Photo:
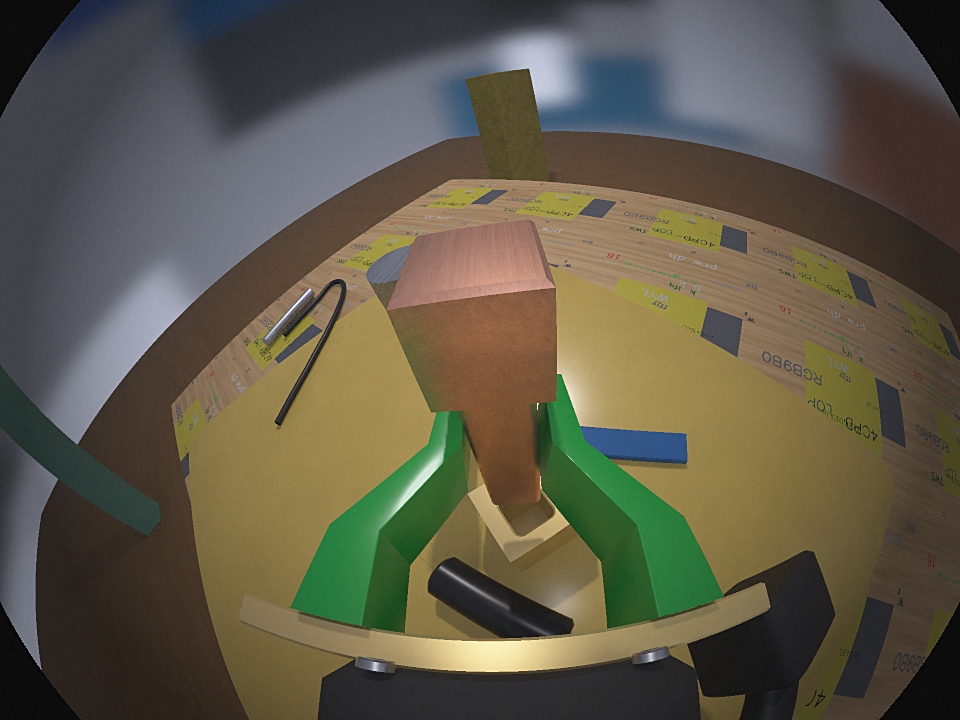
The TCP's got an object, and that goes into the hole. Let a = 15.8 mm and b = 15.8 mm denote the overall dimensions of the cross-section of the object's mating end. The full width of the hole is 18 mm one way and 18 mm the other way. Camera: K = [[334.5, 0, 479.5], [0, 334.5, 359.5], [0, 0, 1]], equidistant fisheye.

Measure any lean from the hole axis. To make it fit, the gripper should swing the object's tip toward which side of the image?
Right
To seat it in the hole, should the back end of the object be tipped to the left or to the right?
left
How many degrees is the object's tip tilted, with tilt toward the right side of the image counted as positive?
-4°
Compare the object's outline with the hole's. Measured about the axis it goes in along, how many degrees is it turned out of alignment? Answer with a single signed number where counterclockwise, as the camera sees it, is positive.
-29 degrees
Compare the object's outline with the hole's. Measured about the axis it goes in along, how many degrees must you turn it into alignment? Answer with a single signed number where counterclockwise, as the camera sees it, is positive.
+29 degrees
